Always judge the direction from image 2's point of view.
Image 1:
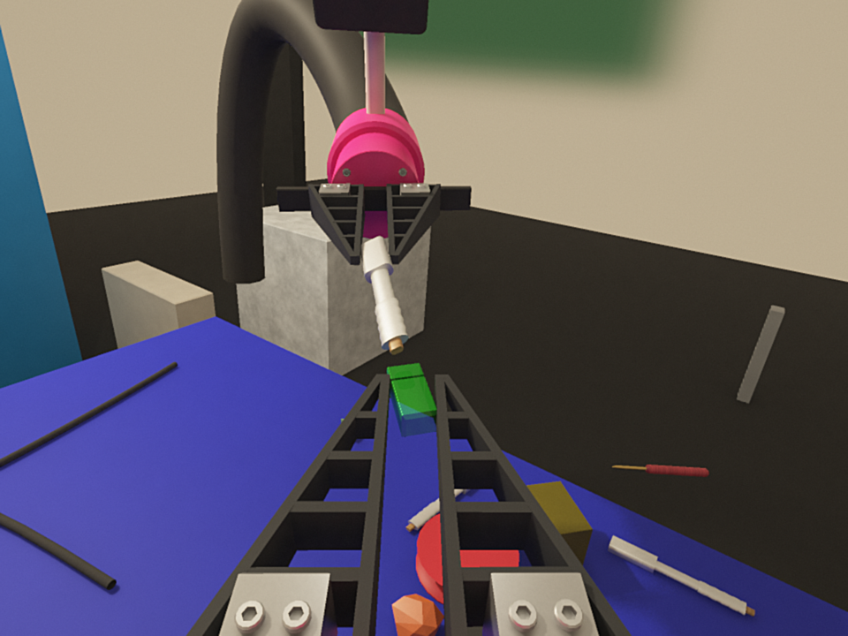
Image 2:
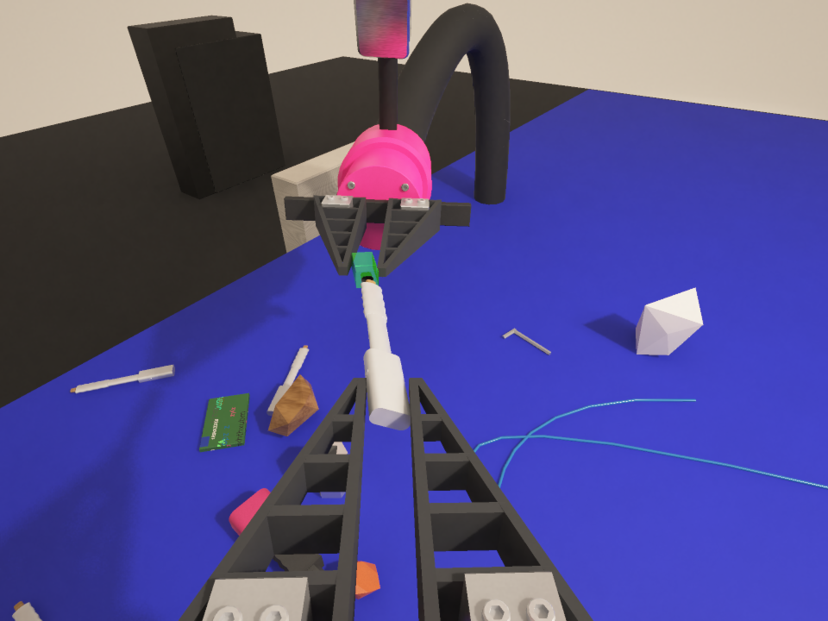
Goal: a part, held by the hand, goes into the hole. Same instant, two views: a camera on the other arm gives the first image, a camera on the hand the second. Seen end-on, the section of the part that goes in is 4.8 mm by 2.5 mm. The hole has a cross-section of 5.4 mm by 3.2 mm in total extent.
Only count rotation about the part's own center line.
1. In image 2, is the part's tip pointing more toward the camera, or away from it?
away
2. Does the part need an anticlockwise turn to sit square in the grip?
yes
